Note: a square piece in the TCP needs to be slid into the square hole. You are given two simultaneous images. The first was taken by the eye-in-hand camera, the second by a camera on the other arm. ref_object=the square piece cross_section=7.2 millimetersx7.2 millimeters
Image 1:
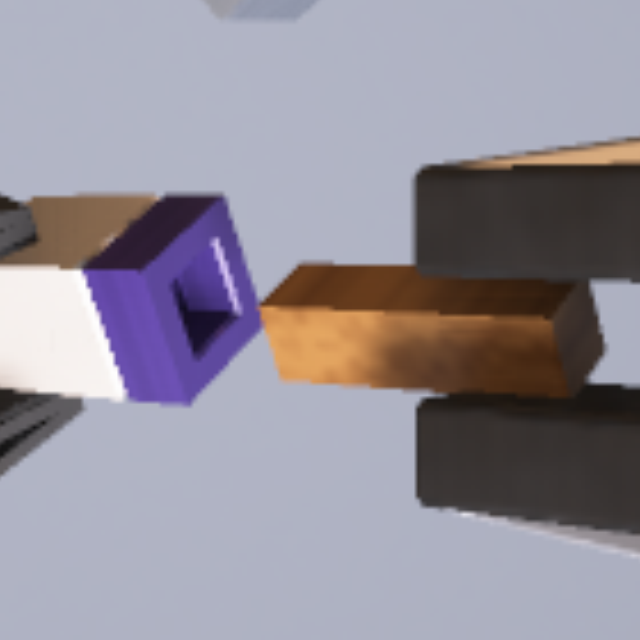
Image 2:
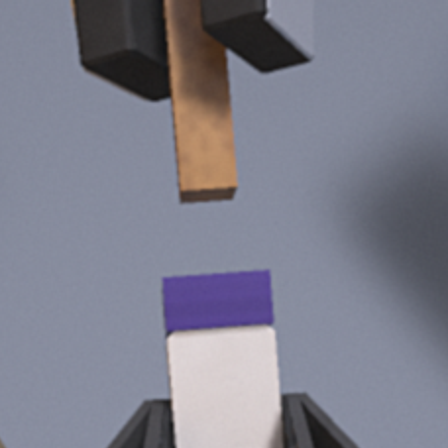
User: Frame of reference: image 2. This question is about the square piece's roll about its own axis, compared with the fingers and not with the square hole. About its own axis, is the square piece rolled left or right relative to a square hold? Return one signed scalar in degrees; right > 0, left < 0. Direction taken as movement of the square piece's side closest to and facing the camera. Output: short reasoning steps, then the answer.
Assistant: Across its tip, its midline runs from (180, 197) to (235, 193)
Square in the fingers, that would run from (183, 200) to (233, 190)
So it's rolled about 28° right
Answer: +28

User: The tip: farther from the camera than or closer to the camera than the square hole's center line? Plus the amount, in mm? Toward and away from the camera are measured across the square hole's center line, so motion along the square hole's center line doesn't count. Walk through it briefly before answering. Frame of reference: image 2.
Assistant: Image 2: tip at (207, 195), square hole at (212, 281)
Image 1: tip at (290, 321), square hole at (206, 298)
Let g be the gap along the axis, d the offset away from image 2's camera, and s the offset to the right in image 2
s ≈ 0.2 mm
In image 2 it looks 10.9 mm out along the axis: 0.99 g - 0.14 d = 10.9
In image 1 it looks 7.1 mm out along the axis: 0.81 g + 0.52 d + 0.27 s = 7.1
Solving: g = 10.6 mm, d = -3.0 mm
Answer: closer, 3.0 mm

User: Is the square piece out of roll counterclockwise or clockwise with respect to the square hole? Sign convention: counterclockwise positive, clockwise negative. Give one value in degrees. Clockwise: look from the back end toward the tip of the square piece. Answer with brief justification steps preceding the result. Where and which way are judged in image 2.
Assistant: Across its tip, its midline runs from (180, 197) to (235, 193)
Matched to the square hole, that would run from (180, 197) to (235, 193)
So it's rolled about 0°
Answer: 0
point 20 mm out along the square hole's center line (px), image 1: (406, 306)
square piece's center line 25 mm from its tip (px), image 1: (574, 335)
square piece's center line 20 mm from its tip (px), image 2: (194, 36)
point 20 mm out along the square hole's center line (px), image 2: (200, 128)
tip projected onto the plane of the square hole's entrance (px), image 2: (214, 277)
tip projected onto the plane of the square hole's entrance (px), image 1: (188, 316)

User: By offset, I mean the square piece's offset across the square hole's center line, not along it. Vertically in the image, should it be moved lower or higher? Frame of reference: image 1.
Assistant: Higher

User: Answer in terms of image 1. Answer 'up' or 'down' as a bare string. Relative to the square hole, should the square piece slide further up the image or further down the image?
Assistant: up
